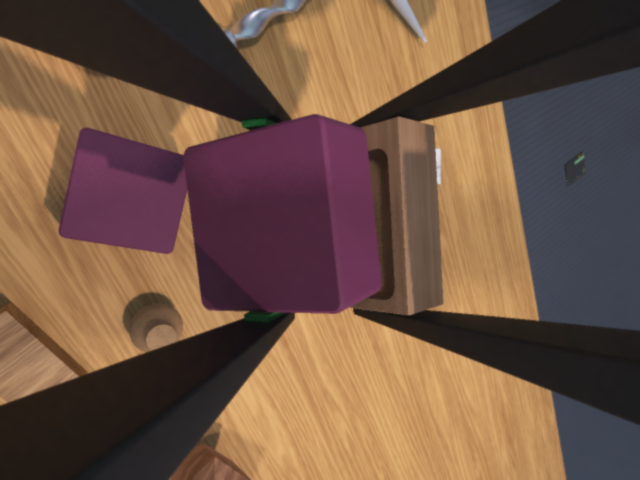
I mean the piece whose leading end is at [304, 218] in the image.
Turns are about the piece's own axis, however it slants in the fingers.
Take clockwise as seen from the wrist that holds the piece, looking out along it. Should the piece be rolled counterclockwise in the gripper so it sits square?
No

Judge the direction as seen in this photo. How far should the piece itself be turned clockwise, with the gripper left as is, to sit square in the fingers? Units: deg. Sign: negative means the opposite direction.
5.1

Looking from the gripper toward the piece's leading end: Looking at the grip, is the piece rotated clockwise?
No
